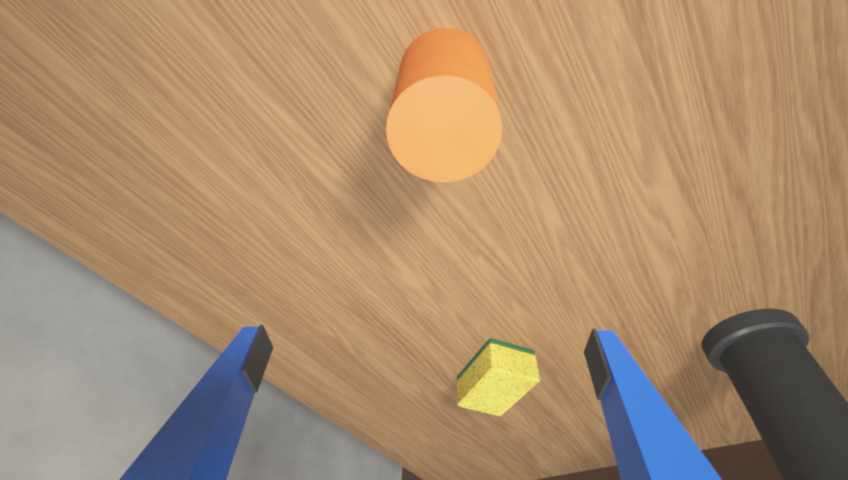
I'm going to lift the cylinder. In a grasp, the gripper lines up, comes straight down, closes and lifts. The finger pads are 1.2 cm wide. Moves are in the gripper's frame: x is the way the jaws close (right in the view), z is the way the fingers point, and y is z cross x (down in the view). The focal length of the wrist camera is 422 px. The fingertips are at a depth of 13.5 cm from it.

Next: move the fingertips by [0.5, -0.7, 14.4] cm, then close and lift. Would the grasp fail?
No

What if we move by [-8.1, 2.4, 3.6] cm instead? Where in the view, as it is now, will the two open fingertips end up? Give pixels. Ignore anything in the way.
[128, 298] and [359, 300]

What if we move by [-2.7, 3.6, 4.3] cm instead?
[263, 305] and [485, 307]
